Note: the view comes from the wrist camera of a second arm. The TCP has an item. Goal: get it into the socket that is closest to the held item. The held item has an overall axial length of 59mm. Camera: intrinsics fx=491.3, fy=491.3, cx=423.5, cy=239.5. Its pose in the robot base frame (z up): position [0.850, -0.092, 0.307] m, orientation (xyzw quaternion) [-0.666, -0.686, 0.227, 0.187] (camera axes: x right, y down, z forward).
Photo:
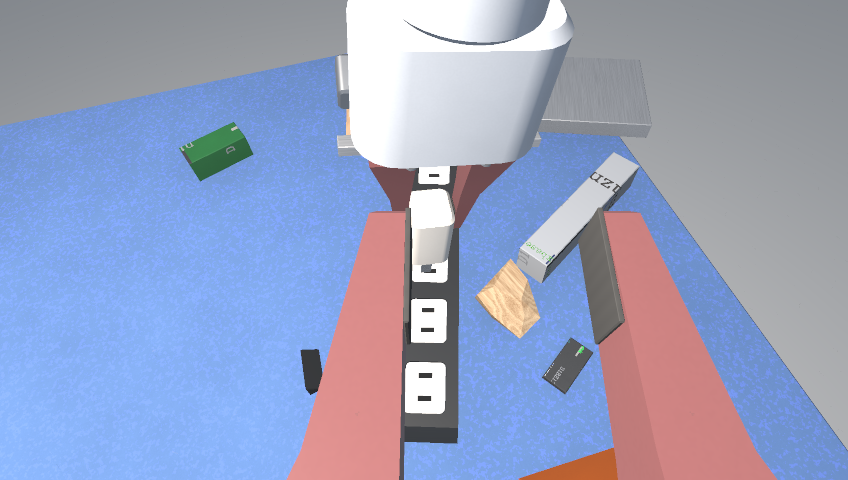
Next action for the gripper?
Swing the item's top 6° to the left, pivoting on its leading end. Twist it 12° clockwise, as seen from its top. Move the item 3.9 mm to the right and 0.9 mm further from the camera. Then slide it straight in.

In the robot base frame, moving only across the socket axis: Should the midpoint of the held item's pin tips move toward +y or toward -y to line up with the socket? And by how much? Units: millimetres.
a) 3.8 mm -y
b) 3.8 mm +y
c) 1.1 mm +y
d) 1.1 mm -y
b

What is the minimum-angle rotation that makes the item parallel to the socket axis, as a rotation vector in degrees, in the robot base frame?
[6, 0, 0]

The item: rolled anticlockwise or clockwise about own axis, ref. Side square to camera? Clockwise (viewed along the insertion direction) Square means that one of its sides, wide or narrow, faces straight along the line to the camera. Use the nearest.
Anticlockwise

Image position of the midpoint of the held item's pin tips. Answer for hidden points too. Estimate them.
[424, 262]

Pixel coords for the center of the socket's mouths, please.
[430, 262]

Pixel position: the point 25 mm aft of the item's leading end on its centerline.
[426, 241]

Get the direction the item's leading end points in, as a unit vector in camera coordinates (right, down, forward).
[-0.06, 0.56, 0.83]

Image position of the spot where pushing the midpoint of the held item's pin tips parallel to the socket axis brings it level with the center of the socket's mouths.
[424, 264]
